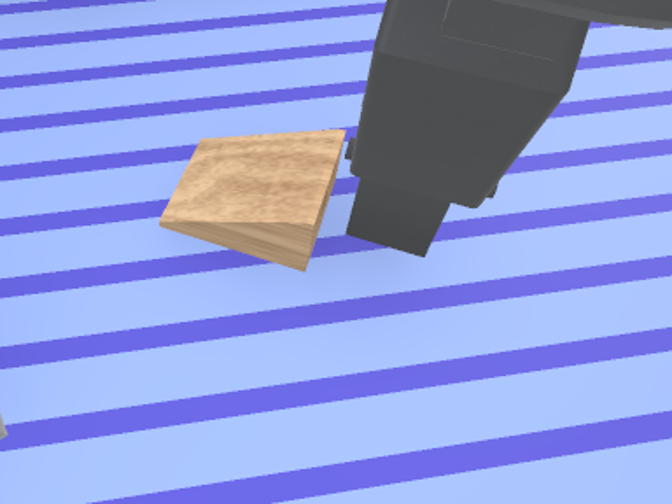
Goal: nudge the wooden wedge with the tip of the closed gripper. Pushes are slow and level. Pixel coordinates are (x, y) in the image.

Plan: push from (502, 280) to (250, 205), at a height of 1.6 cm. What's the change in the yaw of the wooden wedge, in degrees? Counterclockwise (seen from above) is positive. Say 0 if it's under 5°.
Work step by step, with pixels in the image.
In the image, it goes mostly left.
The center of mass is at (269, 192). Projected to the push's height, it's at (270, 177).
The push's line passes below the center of mass.
Pushing left, below the center of mass, turns it clockwise.
Answer: -33
